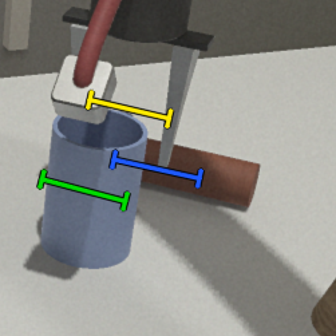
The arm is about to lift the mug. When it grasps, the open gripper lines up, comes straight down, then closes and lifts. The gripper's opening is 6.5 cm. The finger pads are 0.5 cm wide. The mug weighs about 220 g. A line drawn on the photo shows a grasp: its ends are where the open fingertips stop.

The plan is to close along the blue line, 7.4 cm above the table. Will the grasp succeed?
Yes
